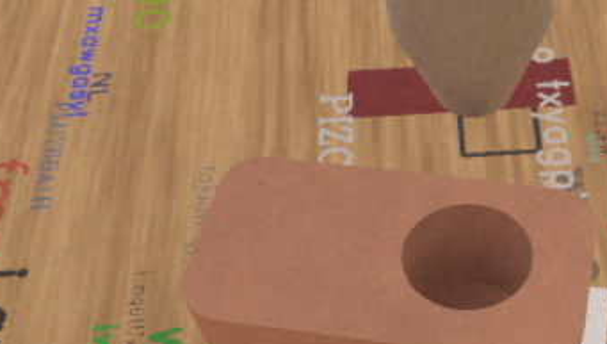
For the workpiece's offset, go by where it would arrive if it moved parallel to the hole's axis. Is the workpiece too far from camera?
Yes
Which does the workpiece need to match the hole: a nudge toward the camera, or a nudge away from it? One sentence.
It needs a nudge toward the camera.
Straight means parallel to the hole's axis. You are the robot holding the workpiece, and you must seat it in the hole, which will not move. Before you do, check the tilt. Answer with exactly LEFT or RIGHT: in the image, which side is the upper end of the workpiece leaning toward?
LEFT
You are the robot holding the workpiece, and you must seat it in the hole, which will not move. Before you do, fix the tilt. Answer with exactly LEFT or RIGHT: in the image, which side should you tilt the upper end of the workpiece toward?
RIGHT
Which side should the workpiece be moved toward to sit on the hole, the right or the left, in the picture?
left
